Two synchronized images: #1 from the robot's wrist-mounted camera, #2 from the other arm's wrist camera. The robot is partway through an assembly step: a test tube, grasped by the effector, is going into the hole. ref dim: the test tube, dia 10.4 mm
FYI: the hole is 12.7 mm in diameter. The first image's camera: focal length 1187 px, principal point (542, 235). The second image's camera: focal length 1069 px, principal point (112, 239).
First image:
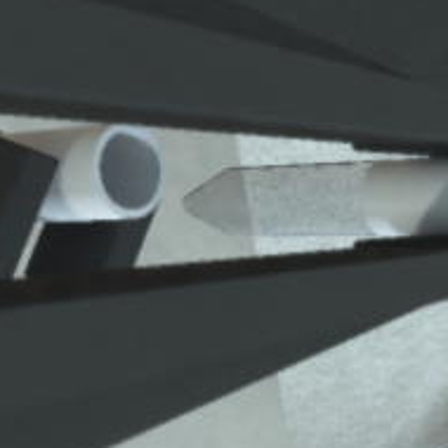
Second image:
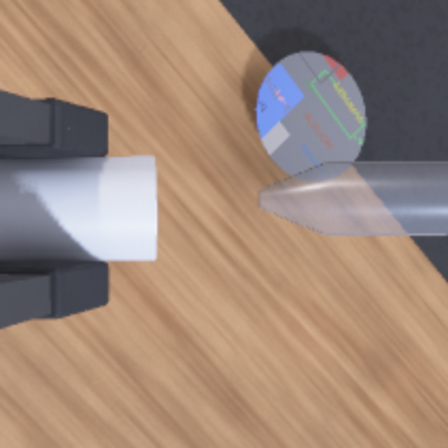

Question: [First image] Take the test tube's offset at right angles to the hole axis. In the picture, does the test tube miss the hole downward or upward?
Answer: It misses downward in the picture.
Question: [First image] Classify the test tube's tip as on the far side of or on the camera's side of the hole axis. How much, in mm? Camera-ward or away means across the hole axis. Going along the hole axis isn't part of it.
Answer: 3 mm to the camera's side
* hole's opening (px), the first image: (130, 170)
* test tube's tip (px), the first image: (188, 203)
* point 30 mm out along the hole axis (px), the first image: (279, 159)
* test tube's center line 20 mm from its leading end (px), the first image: (293, 200)
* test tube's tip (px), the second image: (258, 198)
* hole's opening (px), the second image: (154, 208)
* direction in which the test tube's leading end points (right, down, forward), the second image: [-1.00, 0.00, 0.01]
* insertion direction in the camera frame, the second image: [-1.00, 0.01, 0.00]
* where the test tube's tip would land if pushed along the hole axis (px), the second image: (156, 199)
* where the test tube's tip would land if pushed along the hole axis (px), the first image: (118, 207)
